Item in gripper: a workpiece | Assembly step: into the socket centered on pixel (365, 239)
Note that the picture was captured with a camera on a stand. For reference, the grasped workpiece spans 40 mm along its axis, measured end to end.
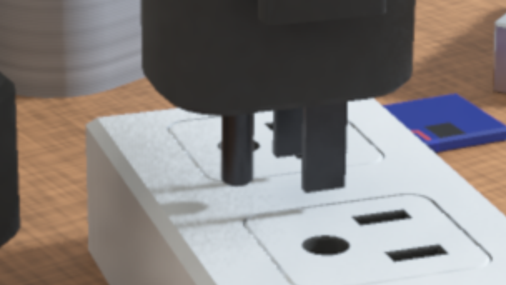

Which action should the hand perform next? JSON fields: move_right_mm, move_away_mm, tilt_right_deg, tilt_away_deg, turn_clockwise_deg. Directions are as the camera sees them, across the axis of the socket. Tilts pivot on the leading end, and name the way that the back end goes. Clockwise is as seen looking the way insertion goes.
{"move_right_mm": 13.0, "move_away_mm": -14.3, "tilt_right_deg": -1, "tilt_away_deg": 2, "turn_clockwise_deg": 0}
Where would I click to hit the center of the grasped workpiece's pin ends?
[275, 176]
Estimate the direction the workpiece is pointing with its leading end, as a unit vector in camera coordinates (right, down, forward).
[-0.03, 0.94, 0.35]
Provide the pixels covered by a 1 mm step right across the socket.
7.1
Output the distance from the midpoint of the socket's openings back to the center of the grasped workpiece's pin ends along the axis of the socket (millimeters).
3.3 mm
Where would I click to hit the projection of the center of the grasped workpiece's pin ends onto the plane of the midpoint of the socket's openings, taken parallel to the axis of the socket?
[275, 197]
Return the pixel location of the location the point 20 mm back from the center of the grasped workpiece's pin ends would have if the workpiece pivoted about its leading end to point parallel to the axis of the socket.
[276, 47]
